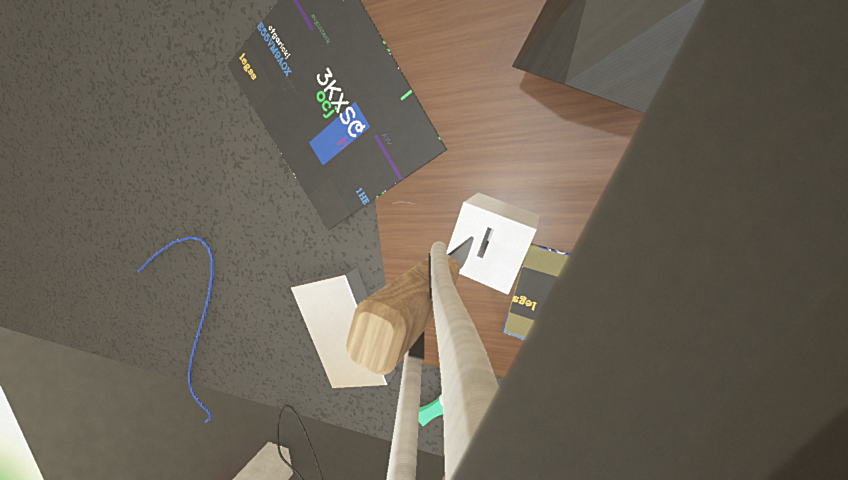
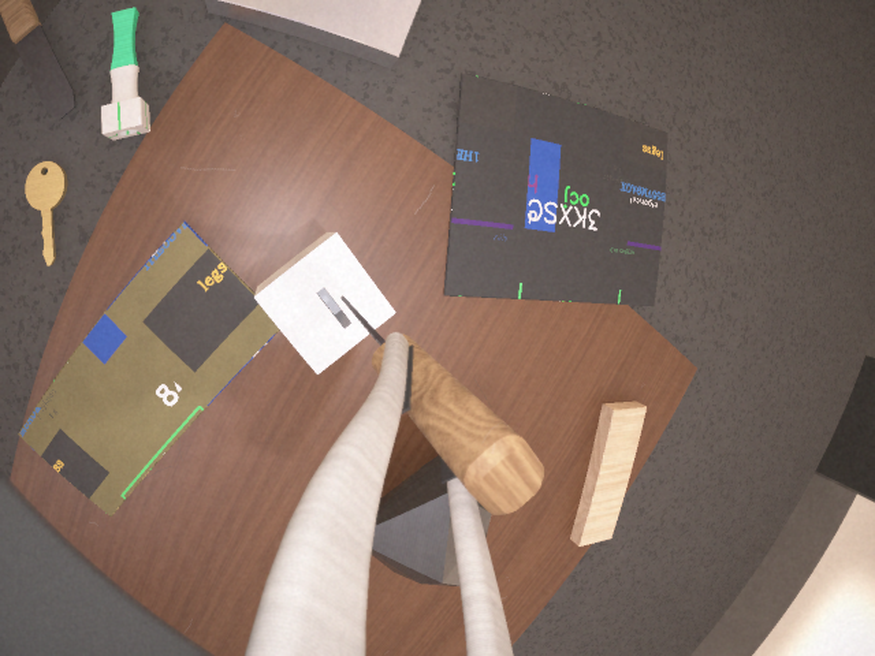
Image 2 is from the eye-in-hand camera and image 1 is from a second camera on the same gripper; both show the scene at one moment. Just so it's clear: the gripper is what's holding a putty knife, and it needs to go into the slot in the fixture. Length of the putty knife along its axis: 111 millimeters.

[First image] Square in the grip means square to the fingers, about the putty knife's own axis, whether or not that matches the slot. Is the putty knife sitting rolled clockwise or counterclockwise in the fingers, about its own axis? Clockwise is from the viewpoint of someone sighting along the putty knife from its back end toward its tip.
Counterclockwise
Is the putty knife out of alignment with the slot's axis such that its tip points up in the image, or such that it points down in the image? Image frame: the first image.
Down
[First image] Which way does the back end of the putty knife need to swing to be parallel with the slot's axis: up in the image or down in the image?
Down
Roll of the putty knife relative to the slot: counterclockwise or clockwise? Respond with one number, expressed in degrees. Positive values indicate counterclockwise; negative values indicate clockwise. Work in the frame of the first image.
1.8
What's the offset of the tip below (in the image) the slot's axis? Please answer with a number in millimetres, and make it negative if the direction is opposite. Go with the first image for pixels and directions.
-1.4
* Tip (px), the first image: (470, 248)
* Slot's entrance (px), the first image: (485, 242)
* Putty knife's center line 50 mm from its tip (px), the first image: (445, 271)
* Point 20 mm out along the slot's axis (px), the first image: (477, 253)
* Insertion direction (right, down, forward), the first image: [0.35, -0.27, 0.90]
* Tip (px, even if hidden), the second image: (350, 307)
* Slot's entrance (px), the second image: (334, 308)
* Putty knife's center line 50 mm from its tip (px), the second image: (392, 355)
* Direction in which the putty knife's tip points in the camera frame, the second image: [-0.38, -0.29, 0.88]
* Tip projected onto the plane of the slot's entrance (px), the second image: (343, 300)
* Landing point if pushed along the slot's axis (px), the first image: (477, 239)
